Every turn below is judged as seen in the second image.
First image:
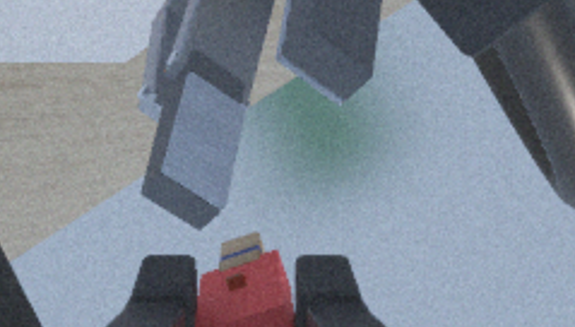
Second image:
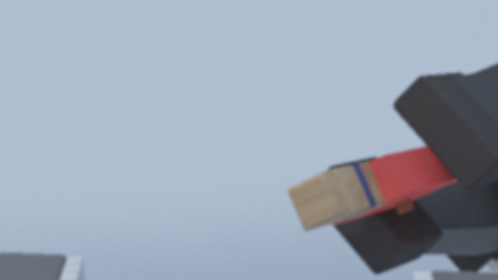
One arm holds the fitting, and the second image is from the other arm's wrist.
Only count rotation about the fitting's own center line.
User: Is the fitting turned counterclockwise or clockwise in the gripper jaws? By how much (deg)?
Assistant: 19° clockwise
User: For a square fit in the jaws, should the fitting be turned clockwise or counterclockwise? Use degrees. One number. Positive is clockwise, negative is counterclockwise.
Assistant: -19
